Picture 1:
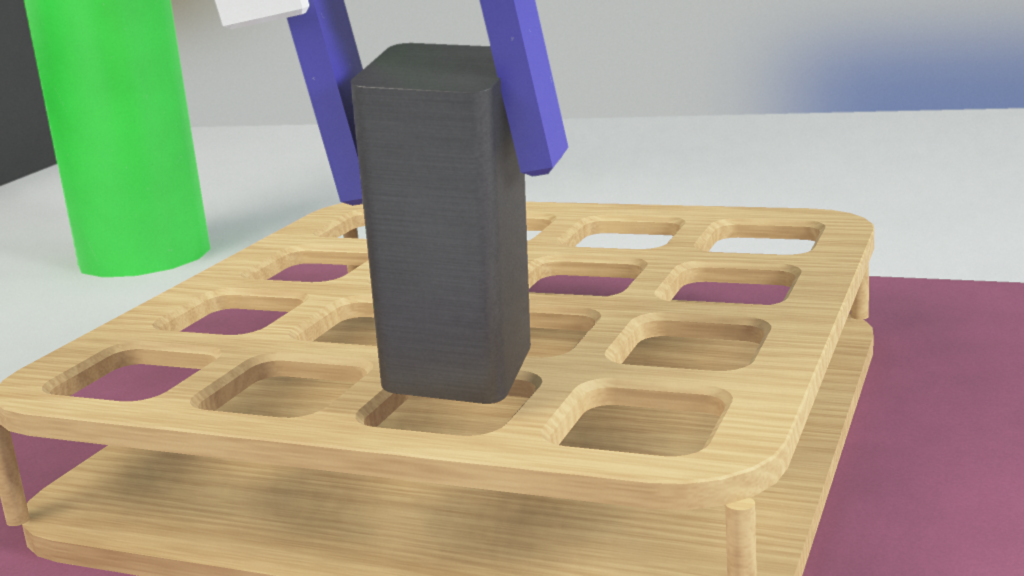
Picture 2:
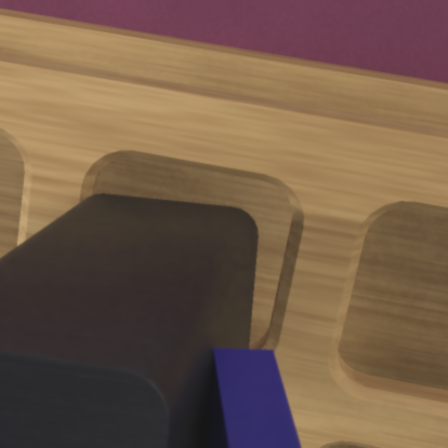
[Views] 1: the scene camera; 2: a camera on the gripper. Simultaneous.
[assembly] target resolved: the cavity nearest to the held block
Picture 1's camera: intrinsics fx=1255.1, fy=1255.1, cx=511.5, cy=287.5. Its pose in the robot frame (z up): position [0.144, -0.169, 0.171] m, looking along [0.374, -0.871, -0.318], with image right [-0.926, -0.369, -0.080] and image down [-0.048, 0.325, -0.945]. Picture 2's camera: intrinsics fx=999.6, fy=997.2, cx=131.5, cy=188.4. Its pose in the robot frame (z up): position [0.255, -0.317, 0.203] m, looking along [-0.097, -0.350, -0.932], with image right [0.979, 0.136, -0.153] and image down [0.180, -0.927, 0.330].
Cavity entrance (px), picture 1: [450, 397]
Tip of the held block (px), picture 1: [457, 364]
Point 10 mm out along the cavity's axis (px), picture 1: [445, 351]
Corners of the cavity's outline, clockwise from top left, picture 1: [352, 421], [417, 365], [543, 375], [489, 434]
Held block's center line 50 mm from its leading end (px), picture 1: [441, 129]
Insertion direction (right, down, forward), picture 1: [0.08, 0.94, 0.32]
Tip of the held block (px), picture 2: [161, 288]
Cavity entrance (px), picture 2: [181, 265]
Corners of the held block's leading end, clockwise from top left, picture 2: [77, 190], [260, 209], [246, 387], [70, 362]
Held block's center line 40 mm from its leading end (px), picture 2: [81, 398]
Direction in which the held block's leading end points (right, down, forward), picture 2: [0.23, -0.18, 0.96]
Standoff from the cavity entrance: 7 mm
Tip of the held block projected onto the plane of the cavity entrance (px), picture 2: [167, 268]
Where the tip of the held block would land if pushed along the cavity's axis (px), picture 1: [460, 396]
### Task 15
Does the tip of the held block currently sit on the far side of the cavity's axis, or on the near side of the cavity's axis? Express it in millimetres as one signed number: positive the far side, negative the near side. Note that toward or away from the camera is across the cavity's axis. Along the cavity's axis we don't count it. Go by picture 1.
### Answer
0
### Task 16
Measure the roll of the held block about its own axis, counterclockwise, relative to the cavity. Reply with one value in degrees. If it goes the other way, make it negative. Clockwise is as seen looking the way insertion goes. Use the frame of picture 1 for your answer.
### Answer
6.3
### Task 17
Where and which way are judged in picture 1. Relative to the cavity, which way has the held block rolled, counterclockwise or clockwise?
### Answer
Counterclockwise
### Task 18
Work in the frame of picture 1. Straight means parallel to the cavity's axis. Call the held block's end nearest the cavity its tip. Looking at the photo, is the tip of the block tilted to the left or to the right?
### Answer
To the left.
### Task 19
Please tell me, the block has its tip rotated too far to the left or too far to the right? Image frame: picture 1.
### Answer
Too far to the left.
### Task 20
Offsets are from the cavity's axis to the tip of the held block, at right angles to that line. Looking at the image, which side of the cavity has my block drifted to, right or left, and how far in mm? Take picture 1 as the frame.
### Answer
Right, 2 mm
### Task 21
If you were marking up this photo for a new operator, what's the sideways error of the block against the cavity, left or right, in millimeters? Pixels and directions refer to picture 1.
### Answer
Right, 2 mm
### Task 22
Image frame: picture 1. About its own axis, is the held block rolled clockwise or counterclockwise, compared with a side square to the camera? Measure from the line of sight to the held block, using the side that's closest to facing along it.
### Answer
Clockwise
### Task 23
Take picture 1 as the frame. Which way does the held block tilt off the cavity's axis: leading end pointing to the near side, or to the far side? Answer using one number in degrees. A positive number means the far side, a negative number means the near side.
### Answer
9.5
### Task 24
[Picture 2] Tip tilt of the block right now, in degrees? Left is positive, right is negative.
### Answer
-6.5°
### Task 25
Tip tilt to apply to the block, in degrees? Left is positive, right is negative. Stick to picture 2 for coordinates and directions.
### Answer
+6.5°
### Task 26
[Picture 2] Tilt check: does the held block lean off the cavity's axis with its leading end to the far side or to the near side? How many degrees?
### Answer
Far side, 7.2 degrees
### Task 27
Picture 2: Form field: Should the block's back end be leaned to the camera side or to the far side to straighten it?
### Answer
The back end should be leaned 7.2° to the far side.
